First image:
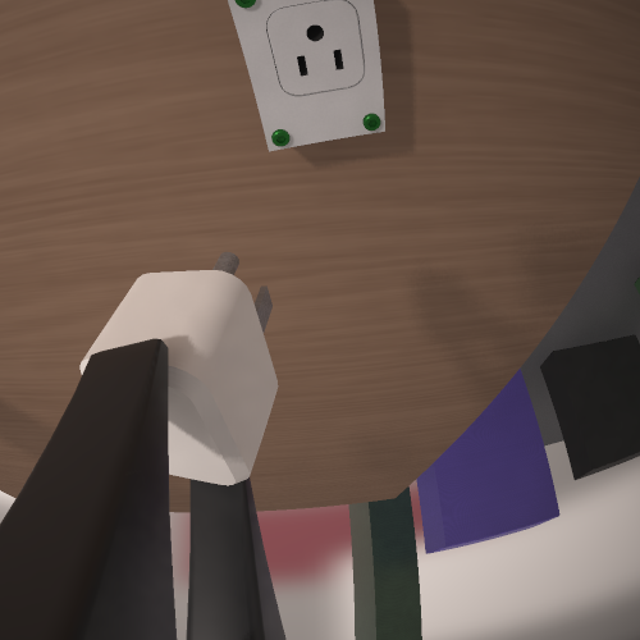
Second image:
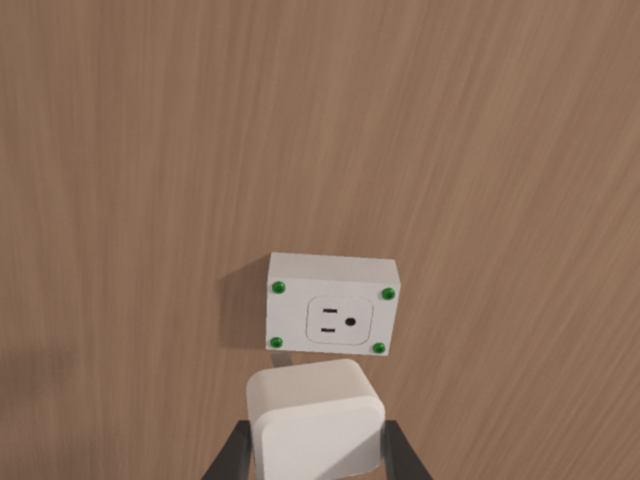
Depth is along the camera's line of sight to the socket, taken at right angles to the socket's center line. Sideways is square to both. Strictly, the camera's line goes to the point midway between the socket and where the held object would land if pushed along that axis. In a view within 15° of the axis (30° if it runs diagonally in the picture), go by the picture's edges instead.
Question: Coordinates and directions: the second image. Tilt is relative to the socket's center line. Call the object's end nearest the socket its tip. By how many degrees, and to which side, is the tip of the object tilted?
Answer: 13° to the left

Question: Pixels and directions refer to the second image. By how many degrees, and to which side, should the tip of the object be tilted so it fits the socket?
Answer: 13° to the right

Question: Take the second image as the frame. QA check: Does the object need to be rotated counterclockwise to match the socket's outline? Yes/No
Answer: No

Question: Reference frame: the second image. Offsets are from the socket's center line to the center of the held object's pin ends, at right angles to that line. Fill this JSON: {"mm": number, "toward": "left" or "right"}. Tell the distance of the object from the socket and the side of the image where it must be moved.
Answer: {"mm": 18.5, "toward": "right"}

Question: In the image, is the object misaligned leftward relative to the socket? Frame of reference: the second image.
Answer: Yes

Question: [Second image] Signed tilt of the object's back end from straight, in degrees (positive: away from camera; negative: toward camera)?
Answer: -15°

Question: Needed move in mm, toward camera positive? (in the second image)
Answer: -38.7 mm
